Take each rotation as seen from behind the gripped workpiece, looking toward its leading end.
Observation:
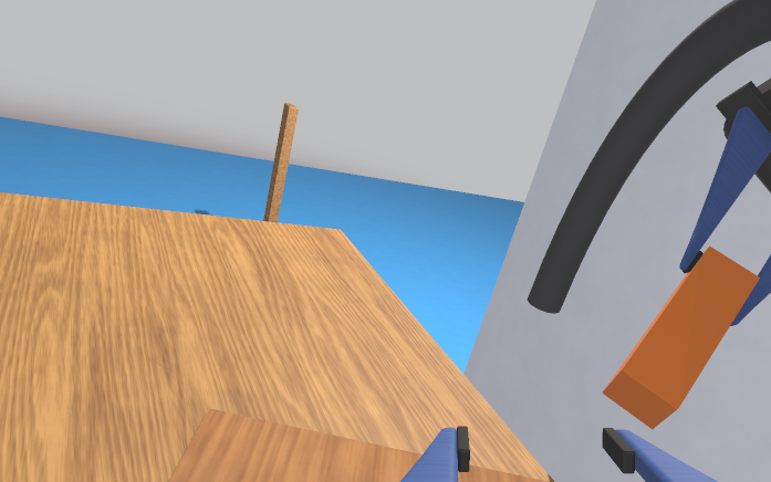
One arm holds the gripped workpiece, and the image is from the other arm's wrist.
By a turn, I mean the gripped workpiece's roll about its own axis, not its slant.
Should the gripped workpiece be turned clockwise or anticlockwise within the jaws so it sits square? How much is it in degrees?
Anticlockwise, 23 degrees
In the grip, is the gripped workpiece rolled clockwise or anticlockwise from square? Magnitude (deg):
Clockwise, 23 degrees
